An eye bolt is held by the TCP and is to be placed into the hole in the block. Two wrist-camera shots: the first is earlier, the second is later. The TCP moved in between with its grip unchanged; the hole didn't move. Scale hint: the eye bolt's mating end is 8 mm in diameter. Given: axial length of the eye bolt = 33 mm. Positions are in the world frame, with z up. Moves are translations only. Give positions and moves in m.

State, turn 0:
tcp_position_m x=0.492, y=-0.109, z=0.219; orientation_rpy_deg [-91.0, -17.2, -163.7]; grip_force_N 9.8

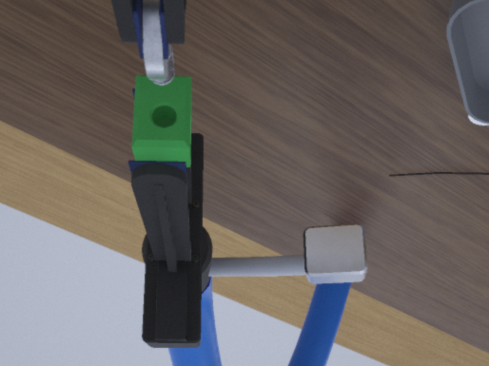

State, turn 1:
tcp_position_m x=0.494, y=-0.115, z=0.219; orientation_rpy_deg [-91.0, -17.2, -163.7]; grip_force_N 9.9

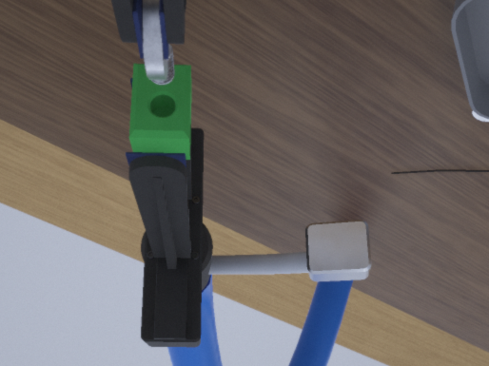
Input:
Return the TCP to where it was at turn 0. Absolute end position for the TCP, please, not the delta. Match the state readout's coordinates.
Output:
x=0.492, y=-0.109, z=0.219
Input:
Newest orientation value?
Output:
[-91.0, -17.2, -163.7]
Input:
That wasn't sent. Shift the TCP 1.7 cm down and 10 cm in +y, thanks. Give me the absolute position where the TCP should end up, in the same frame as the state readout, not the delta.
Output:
x=0.494, y=-0.015, z=0.202
